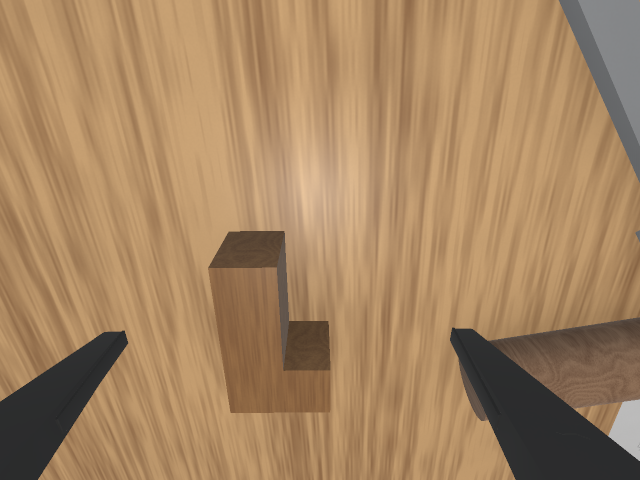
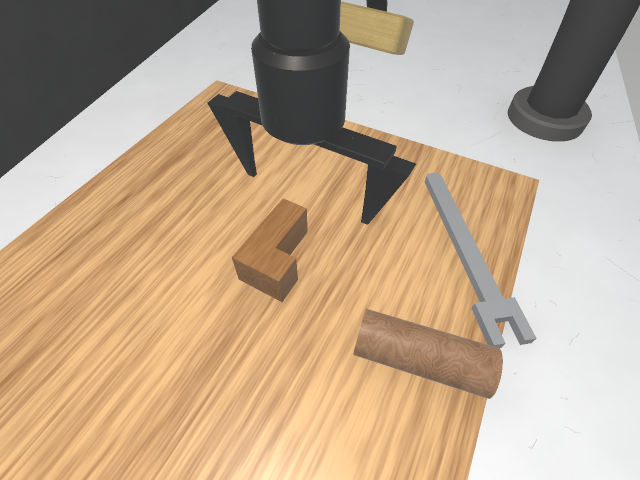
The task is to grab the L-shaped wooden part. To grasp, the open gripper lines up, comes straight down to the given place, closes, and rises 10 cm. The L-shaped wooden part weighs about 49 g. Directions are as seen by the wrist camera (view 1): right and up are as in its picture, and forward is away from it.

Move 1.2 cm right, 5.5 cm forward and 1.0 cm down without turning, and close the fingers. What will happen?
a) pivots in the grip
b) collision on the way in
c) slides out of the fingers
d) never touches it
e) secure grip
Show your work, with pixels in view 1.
Open fingertips: (217, 326) and (434, 324)
Their height above the table: 1.4 cm
Way in: clear.
The fingers overlap it by 2.0 cm from their tips.
Width at the pads: 2.4 cm
Once gripped, the pads press on it head-on.
Weight: about 49 g
Center of mass: (268, 331), 0.4 cm horizontally from the middle of where it's gripped
The pads can hold that.
Answer: e

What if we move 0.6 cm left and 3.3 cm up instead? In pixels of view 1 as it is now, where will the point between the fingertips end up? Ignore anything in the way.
(269, 228)

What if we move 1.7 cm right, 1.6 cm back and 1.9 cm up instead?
(348, 280)

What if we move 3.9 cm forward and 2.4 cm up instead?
(296, 253)

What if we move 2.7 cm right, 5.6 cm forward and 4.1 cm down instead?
(356, 391)

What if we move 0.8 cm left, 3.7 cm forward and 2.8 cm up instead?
(276, 244)

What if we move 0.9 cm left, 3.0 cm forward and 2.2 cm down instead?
(271, 370)

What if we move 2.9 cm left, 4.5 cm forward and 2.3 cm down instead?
(230, 361)
